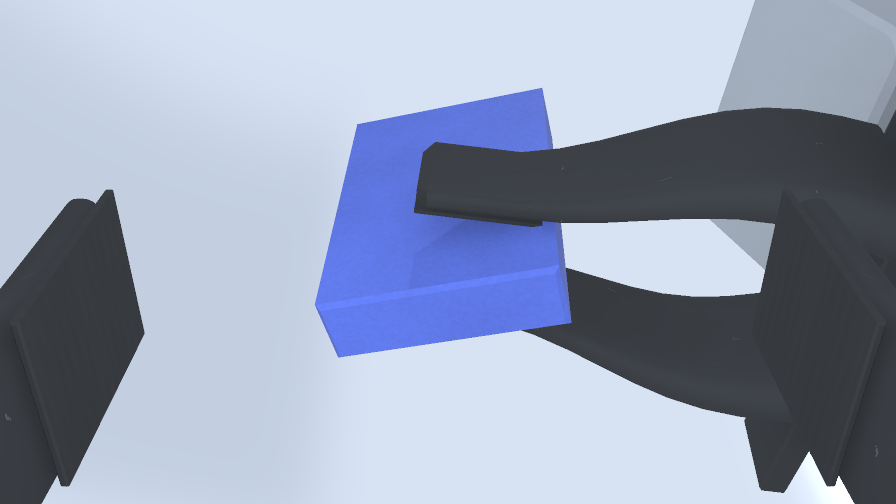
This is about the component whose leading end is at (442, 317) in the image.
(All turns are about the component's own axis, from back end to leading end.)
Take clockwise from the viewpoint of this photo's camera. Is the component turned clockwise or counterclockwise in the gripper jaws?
counterclockwise

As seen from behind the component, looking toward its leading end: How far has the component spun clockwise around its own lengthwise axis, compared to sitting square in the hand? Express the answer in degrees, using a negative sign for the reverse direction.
19
